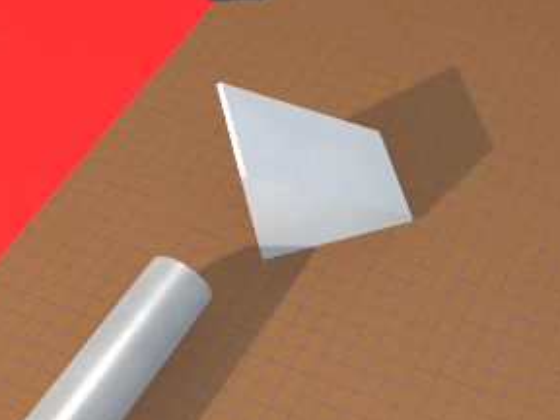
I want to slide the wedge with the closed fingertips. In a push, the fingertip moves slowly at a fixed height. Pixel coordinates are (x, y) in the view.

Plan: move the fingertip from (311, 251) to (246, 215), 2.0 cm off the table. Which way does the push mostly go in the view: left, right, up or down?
left

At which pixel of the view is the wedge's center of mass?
(297, 173)

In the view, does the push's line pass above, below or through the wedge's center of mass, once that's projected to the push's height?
Below it

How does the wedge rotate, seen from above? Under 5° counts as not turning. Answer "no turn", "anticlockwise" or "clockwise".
clockwise
